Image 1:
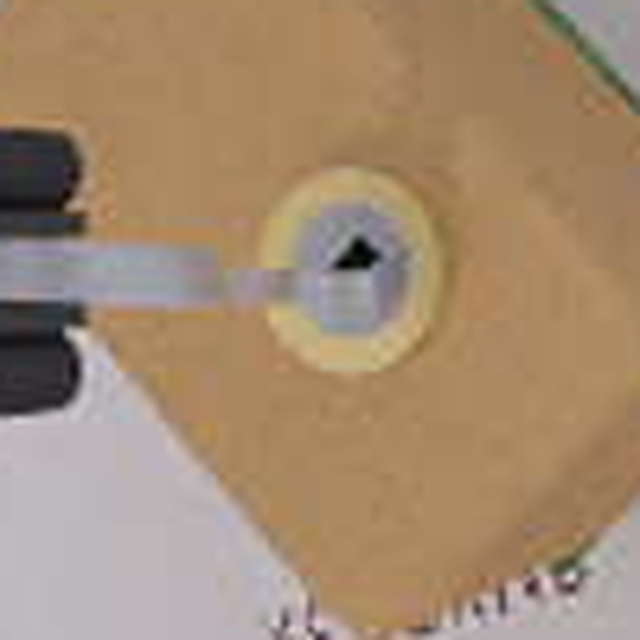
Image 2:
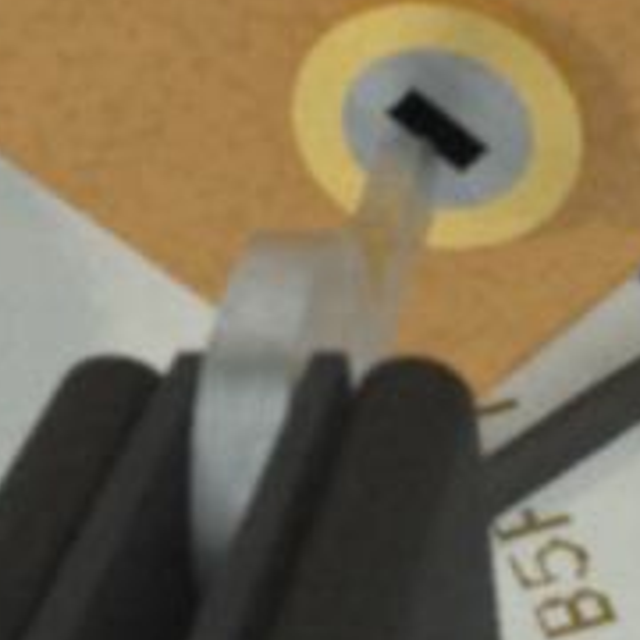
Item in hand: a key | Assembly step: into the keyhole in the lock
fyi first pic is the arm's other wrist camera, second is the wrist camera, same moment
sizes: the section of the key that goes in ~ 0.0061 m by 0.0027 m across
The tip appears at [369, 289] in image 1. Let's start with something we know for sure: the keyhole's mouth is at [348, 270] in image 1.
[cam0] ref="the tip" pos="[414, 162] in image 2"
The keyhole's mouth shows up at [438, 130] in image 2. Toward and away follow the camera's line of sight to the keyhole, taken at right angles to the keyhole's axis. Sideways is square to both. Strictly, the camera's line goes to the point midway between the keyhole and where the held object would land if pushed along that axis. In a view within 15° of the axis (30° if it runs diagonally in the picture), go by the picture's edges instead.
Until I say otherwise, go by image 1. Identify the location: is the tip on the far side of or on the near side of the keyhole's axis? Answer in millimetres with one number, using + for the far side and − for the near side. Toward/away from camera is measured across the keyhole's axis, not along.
-2.1
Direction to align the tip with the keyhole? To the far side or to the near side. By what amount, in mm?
far side, 2.1 mm
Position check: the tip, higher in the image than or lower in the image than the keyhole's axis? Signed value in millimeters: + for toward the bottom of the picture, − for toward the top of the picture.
1.8
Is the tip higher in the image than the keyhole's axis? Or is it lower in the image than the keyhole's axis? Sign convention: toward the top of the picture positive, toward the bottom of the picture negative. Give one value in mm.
-1.8
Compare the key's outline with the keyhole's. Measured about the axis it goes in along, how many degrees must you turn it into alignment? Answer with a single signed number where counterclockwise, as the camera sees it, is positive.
+44 degrees
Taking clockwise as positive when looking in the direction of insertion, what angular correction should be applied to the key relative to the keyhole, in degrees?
-44°
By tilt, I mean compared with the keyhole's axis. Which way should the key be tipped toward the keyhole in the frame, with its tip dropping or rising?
rising
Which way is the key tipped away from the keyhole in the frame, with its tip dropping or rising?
dropping
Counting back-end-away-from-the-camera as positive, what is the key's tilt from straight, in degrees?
8 degrees
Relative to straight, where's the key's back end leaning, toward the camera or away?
It's leaning away from the camera.
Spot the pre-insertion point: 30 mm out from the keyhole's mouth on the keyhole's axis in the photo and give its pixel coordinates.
[130, 288]
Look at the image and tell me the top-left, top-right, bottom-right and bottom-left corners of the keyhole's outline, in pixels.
[360, 233], [381, 256], [336, 307], [316, 284]
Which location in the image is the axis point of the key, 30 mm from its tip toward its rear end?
[108, 281]
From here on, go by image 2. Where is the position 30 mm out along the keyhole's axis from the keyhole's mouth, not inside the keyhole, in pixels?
[332, 438]
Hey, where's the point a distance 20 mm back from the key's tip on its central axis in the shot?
[367, 315]
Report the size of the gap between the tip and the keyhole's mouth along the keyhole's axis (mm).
0.3 mm
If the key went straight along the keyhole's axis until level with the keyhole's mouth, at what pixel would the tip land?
[415, 159]
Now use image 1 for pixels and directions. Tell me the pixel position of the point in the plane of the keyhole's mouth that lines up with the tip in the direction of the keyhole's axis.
[371, 289]
